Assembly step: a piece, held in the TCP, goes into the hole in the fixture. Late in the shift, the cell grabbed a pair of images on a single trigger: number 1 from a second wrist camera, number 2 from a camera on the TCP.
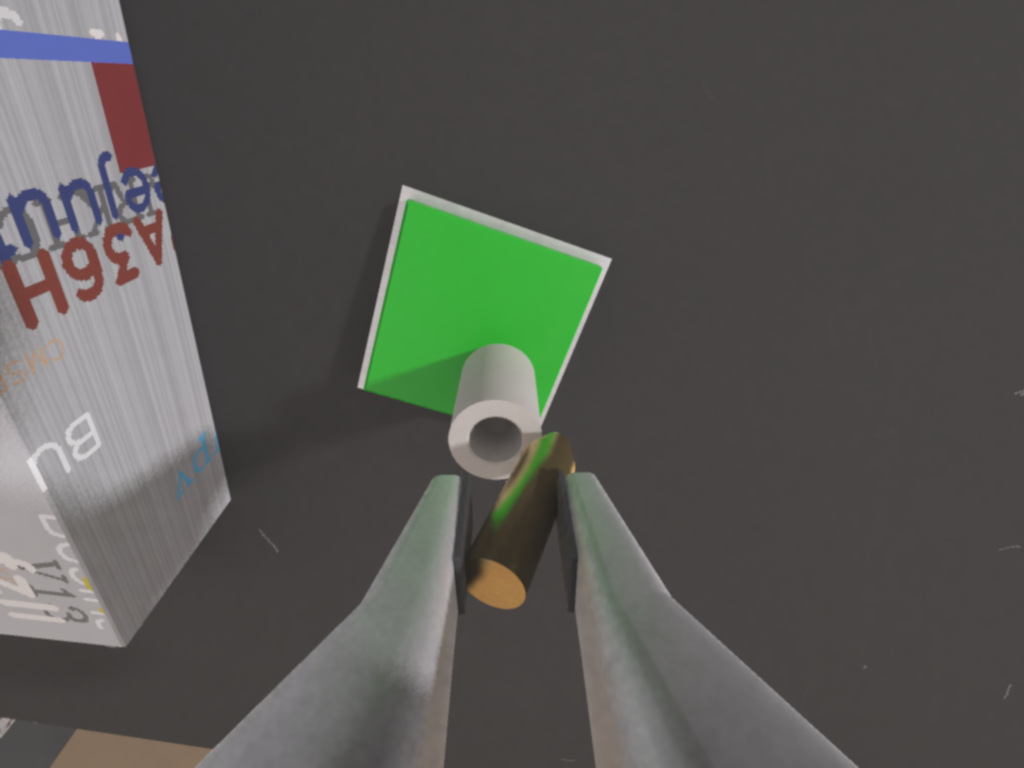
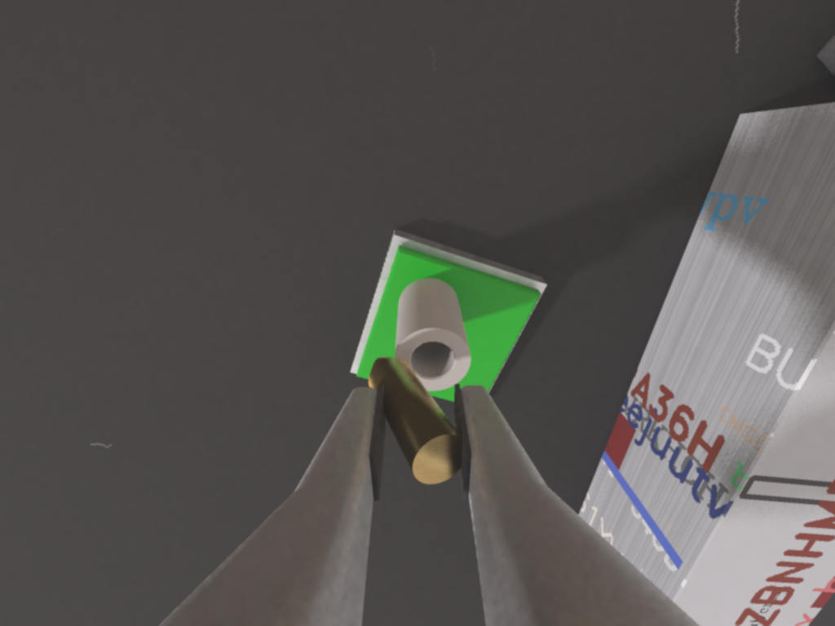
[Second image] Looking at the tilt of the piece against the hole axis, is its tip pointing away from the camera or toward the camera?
Away

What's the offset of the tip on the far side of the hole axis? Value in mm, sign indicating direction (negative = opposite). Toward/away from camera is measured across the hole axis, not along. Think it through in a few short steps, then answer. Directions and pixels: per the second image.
The second image: tip at [382, 364], hole at [432, 360]
The first image: tip at [557, 442], hole at [495, 441]
Let g be the gap along the axis, d the offset away from the second image's camera, and s the offset to the right in the second image
s ≈ -13.2 mm
In the second image it looks 0.1 mm out along the axis: 0.58 g + 0.81 d + 0.09 s = 0.1
In the first image it looks -0.3 mm out along the axis: 0.54 g - 0.84 d + 0.02 s = -0.3
Solving: g = 1.1 mm, d = 0.8 mm
Answer: 0.8

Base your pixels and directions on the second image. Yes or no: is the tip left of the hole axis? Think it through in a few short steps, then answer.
Tip at [382, 364], hole at [432, 360]
Gap along the axis ≈ 1.1 mm
Pushed straight in, it lands at [382, 362]
Its miss has a component of 50.0 px left
Scale that way ≈ 3.8 px/mm
Offset = 50.0 / 3.8 = 13.2 mm
Answer: Yes

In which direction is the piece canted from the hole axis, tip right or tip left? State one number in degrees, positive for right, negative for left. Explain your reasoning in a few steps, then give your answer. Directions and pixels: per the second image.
Tip at [382, 364]
30 mm back along its center line: [426, 436]
If it were straight, that would be at [371, 456]
The difference has a component of 54.6 px right
At about 5.16 px/mm, that's 54.6 / 5.16 = 10.6 mm
Its rear end leans asin(10.6 / 30) = 21° that way, so its tip points left
Answer: -21

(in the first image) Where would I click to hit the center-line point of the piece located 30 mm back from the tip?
[507, 550]

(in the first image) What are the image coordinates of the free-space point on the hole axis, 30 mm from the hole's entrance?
[491, 544]

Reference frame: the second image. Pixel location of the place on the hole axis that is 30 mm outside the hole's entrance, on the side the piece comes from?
[439, 449]

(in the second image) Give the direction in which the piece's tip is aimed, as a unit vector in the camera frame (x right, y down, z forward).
[-0.37, -0.35, 0.86]

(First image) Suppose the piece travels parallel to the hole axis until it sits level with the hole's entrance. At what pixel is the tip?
[557, 439]
